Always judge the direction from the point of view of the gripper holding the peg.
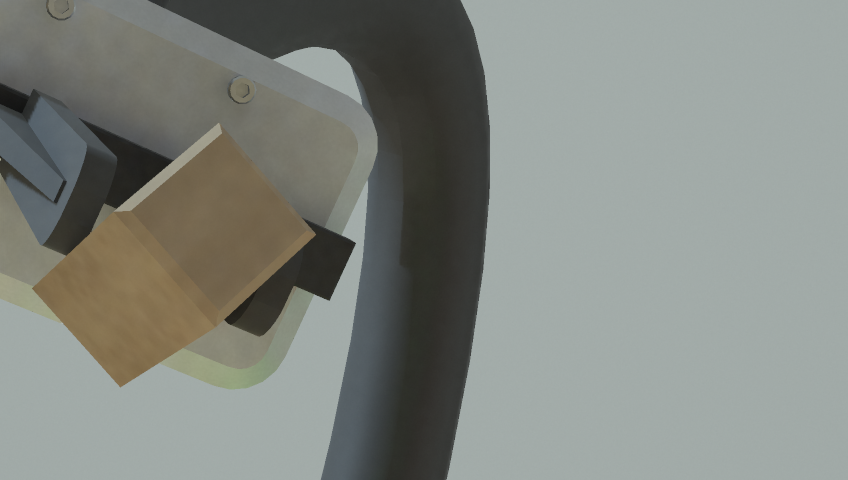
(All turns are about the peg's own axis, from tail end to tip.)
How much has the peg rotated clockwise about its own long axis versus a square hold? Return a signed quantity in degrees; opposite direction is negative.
-27
